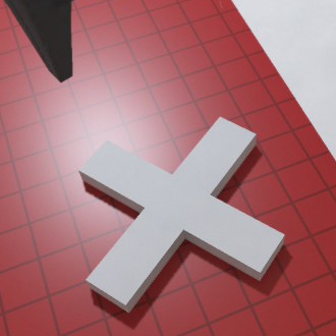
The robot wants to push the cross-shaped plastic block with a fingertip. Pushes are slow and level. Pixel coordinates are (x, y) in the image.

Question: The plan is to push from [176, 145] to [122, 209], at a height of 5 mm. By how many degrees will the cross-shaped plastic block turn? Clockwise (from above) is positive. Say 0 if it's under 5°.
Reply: -28
